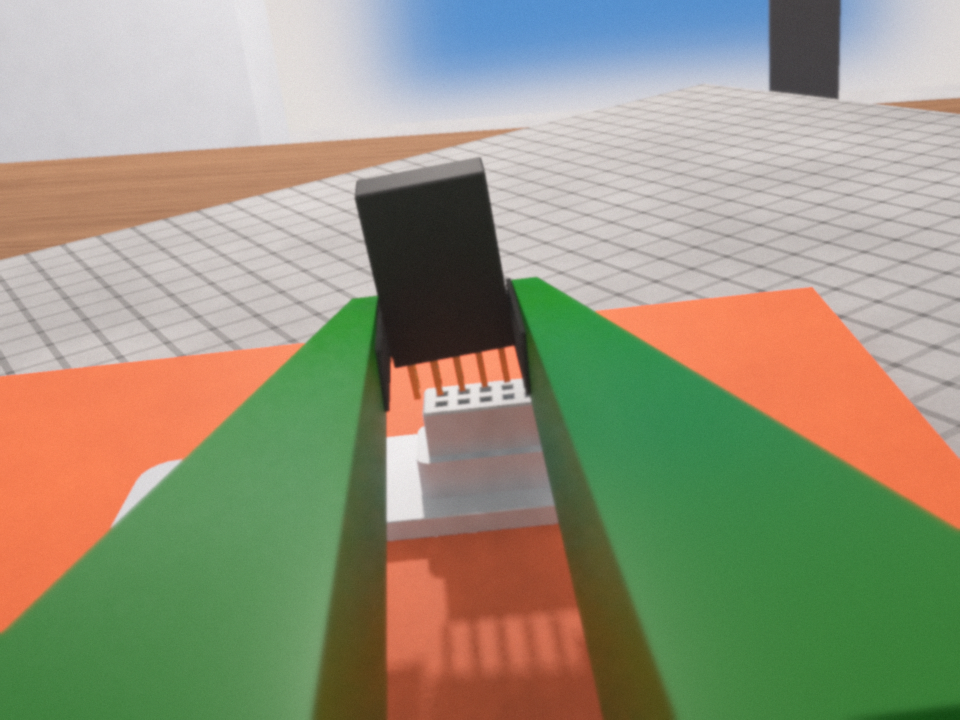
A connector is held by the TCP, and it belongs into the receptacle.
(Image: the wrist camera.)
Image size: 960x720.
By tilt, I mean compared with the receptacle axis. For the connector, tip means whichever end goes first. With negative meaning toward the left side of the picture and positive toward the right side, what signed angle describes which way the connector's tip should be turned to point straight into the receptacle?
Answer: -4°
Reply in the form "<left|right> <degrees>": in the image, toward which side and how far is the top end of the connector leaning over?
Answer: left 4
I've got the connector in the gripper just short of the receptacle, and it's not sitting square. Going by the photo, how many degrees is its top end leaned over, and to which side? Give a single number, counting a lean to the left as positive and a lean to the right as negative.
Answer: 4°
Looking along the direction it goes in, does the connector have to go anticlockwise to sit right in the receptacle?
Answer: No
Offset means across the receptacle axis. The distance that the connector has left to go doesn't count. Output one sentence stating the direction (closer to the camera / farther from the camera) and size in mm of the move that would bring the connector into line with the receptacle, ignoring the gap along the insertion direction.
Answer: Move it 1.5 mm farther from the camera.
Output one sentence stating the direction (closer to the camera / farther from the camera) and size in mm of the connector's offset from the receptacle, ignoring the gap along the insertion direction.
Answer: The connector is 1.5 mm closer to the camera.
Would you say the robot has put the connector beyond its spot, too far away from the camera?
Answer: No
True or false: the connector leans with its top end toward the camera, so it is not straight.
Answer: True
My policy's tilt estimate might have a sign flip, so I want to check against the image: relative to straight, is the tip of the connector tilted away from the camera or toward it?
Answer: The tip is tilted away from the camera.
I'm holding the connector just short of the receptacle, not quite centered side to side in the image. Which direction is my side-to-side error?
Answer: Leftward.
